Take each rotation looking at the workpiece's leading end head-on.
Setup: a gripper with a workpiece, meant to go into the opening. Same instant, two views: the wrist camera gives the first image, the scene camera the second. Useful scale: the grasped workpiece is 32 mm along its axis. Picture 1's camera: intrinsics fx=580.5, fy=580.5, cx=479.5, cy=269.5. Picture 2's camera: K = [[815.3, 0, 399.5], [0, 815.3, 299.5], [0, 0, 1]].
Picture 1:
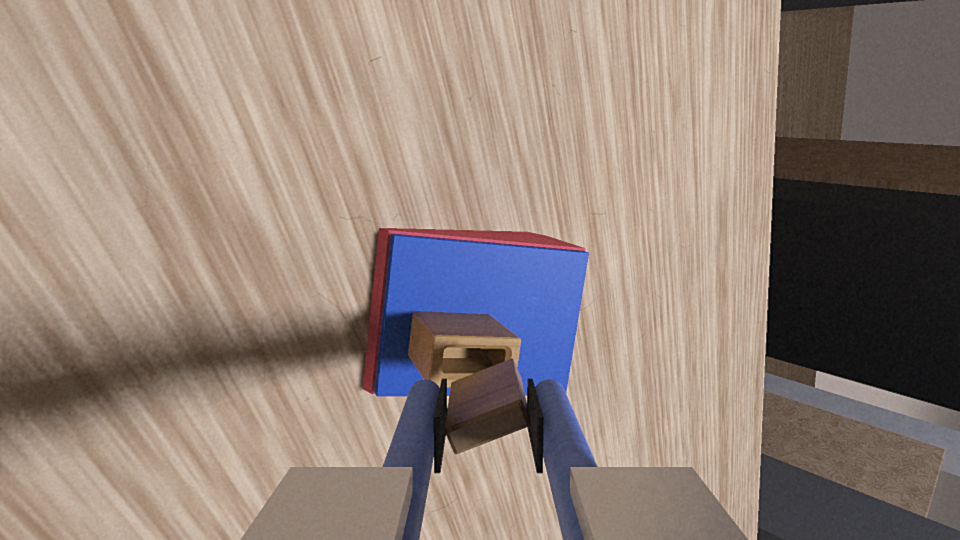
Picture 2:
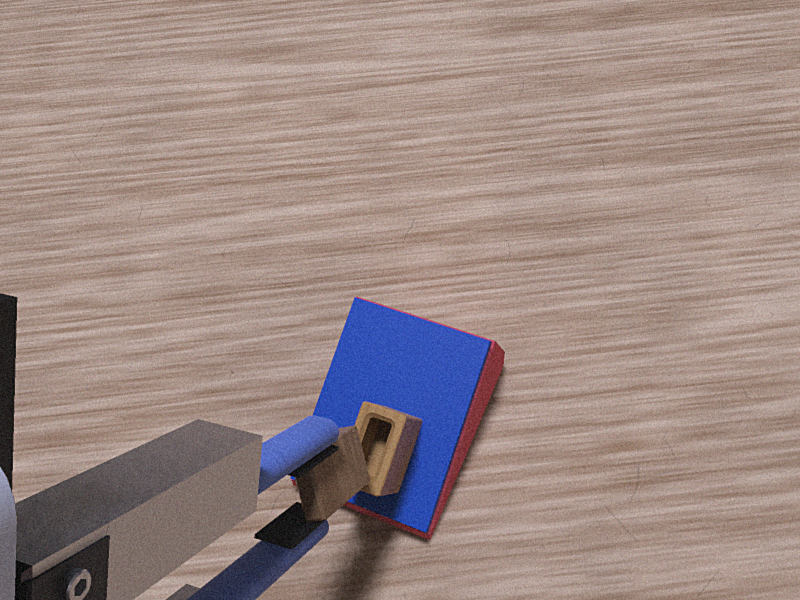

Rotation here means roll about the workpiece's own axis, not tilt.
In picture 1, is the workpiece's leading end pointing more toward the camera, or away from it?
away

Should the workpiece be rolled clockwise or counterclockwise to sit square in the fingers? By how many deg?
22° counterclockwise

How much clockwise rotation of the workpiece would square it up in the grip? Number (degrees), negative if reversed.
-22
